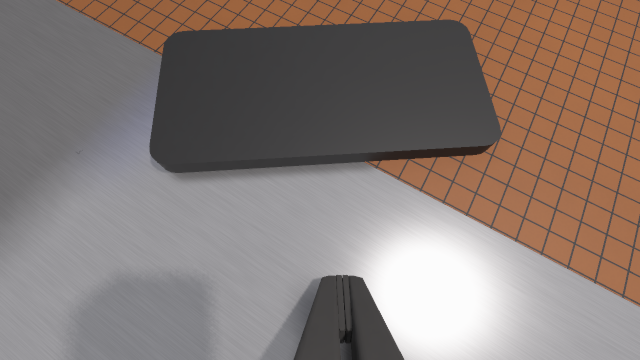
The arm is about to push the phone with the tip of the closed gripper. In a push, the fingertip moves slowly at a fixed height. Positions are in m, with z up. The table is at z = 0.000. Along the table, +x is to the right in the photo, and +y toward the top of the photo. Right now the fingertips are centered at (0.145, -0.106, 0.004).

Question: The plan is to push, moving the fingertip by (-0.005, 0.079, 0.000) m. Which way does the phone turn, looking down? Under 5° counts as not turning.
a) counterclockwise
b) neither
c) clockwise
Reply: b
